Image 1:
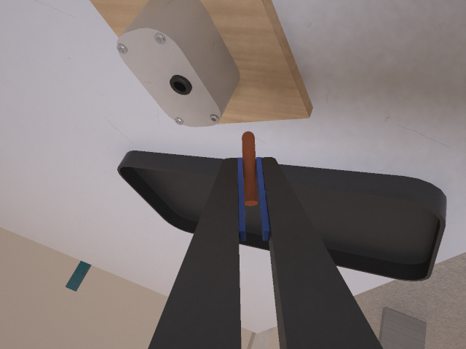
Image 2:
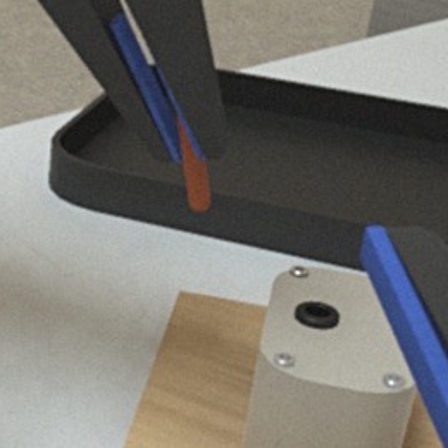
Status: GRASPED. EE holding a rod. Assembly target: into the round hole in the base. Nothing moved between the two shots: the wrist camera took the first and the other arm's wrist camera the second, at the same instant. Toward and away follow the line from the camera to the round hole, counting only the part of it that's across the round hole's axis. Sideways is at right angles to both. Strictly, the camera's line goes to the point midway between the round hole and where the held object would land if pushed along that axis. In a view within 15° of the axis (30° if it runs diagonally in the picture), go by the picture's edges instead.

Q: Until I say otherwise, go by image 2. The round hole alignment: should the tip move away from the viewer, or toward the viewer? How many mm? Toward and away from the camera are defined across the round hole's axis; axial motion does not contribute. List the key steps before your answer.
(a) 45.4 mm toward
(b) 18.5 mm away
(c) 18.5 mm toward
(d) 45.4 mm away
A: Image 2: tip at [201, 210], round hole at [317, 310]
Image 1: tip at [248, 132], round hole at [179, 87]
Let g be the gap along the axis, d the offset away from image 2's camera, and s the offset to the right in image 2
s ≈ -29.4 mm
In image 2 it looks 17.8 mm out along the axis: 0.89 g + 0.46 d + 0.03 s = 17.8
In image 1 it looks 31.3 mm across the axis (right is positive): 0.85 d - 0.53 s = 31.3
Solving: g = 11.4 mm, d = 18.5 mm
=> c
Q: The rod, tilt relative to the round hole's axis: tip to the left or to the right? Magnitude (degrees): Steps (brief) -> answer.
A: Tip at [201, 210]
10 mm back along its center line: [195, 169]
If it were straight, that would be at [206, 171]
The difference has a component of 12.4 px to the left
At about 4.35 px/mm, that's 12.4 / 4.35 = 2.9 mm
Its rear end leans asin(2.9 / 10) = 17° that way, so its tip points to the right
=> Right, 17 degrees
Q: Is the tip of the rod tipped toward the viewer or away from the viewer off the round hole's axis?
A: Toward
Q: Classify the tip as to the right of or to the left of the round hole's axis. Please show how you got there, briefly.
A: Tip at [201, 210], round hole at [317, 310]
Gap along the axis ≈ 11.5 mm
Pushed straight in, it lands at [194, 254]
Its miss has a component of 130.8 px to the left
Scale that way ≈ 4.44 px/mm
Offset = 130.8 / 4.44 = 29.5 mm
=> Left
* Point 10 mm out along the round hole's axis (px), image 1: [169, 103]
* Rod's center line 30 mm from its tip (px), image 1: [250, 202]
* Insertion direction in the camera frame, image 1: [0.35, -0.81, 0.47]
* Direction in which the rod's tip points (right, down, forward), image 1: [-0.01, -0.89, 0.46]
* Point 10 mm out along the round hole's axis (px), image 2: [326, 270]
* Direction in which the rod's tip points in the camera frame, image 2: [0.17, 0.97, 0.19]
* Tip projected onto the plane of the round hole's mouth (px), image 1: [257, 111]
